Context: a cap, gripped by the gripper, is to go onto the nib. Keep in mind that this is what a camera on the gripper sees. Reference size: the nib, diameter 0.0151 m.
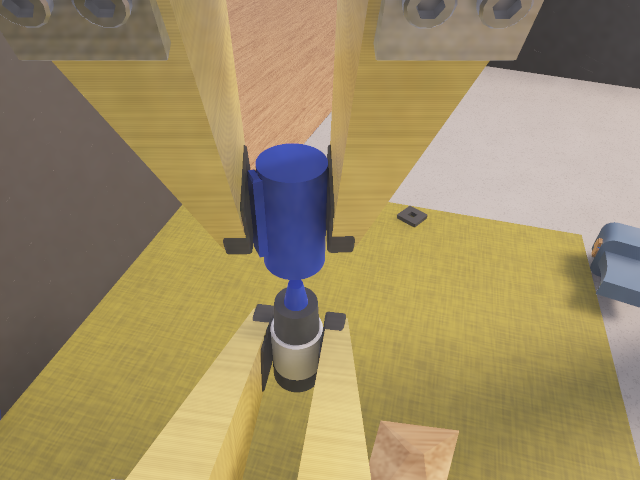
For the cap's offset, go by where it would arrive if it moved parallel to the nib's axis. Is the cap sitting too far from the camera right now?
Yes
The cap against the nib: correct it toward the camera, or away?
toward the camera
